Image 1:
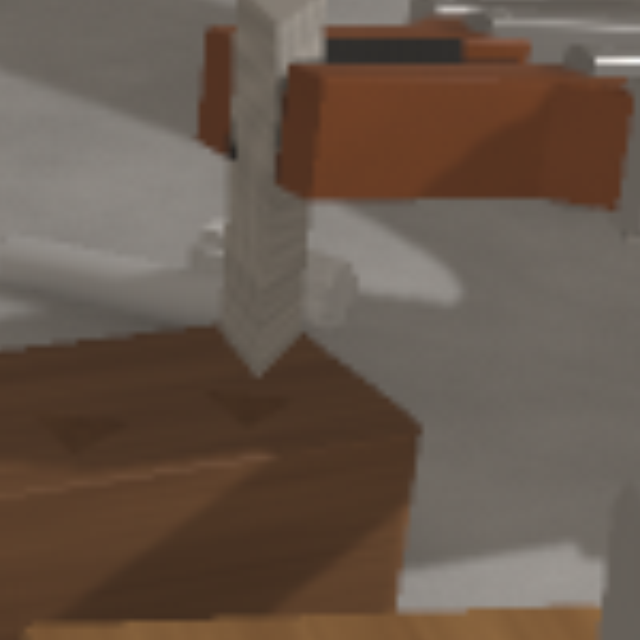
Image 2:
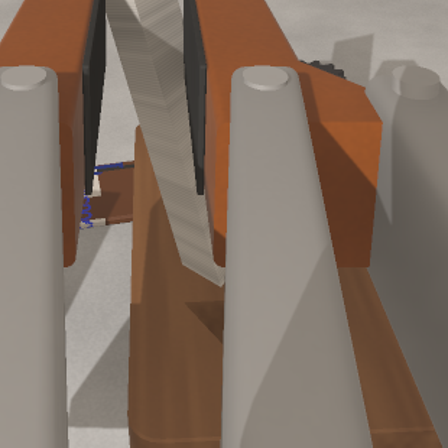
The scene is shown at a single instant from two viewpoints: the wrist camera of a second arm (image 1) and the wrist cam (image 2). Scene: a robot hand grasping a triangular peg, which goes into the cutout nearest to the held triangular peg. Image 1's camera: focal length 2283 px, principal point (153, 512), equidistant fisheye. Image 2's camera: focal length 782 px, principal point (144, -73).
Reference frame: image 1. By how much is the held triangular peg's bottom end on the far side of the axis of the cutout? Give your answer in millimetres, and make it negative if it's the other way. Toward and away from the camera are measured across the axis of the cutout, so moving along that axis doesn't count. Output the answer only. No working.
-1.0
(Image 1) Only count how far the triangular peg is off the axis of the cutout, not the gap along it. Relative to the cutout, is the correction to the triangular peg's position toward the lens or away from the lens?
Away from the lens
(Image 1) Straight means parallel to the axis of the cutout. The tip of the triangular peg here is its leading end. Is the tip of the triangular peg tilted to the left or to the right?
The tip is tilted to the right.
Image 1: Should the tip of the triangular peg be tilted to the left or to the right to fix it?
The tip should be tilted to the left.
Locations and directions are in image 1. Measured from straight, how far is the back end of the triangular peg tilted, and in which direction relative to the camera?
17°, toward the camera
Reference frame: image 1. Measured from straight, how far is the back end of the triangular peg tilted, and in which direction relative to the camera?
17°, toward the camera
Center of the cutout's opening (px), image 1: (248, 406)
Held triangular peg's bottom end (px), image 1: (259, 347)
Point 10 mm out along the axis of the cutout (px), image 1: (254, 343)
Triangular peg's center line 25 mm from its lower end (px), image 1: (268, 208)
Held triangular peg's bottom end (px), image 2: (218, 265)
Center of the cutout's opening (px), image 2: (227, 317)
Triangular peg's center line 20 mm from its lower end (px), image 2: (182, 146)
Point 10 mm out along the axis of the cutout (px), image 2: (225, 263)
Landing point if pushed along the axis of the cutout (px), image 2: (220, 318)
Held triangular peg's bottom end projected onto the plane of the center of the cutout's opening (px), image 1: (252, 409)
